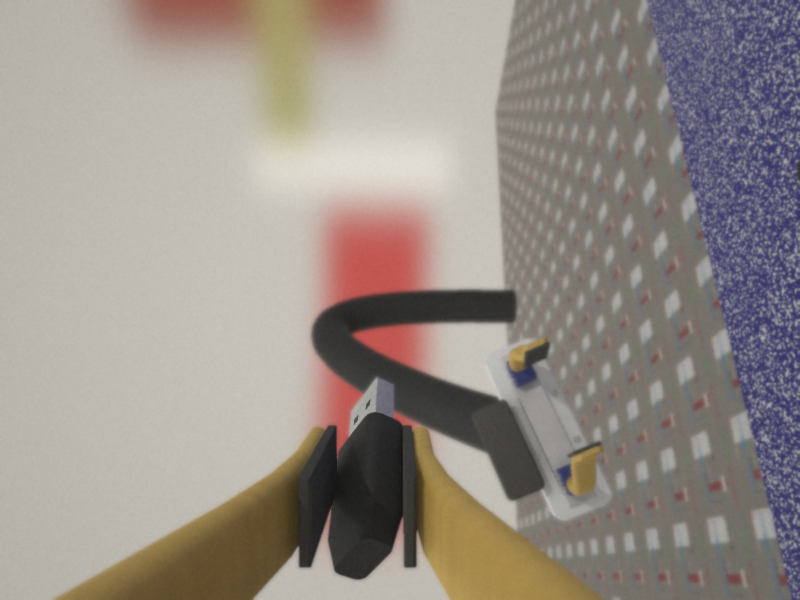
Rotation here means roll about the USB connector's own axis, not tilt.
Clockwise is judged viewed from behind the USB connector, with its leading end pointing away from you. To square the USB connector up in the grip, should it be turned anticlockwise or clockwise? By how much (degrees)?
31 deg anticlockwise

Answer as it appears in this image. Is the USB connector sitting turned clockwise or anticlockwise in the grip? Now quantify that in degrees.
31 deg clockwise

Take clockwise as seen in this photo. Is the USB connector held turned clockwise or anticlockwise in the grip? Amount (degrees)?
31 deg clockwise
